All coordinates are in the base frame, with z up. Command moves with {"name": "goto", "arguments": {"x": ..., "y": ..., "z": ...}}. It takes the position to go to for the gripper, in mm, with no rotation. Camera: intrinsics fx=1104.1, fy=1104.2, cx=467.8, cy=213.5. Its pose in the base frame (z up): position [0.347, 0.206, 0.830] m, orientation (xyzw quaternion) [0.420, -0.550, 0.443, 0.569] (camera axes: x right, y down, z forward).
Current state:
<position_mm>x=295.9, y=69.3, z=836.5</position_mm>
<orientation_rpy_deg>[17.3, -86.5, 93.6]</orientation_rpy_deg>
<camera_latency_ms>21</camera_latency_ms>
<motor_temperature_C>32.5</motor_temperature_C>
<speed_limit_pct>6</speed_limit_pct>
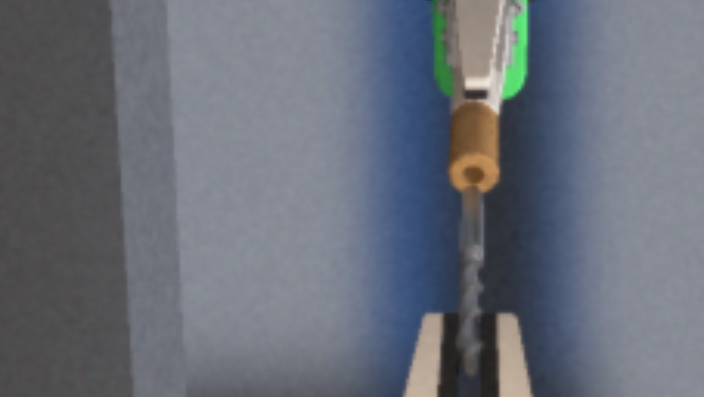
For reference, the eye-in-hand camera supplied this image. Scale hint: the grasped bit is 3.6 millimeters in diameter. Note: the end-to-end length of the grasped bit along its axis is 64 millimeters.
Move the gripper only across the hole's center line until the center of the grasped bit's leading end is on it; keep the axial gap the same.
{"name": "goto", "arguments": {"x": 297.0, "y": 69.8, "z": 836.5}}
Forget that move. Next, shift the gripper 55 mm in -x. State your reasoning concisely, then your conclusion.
Now at x=295.9, y=69.3, z=836.5
Move by x=-55.0, y=0.0, z=0.0
x: 295.9 - 55.0 = 240.9
y: 69.3 + 0.0 = 69.3
z: 836.5 + 0.0 = 836.5
Answer: {"name": "goto", "arguments": {"x": 240.9, "y": 69.3, "z": 836.5}}
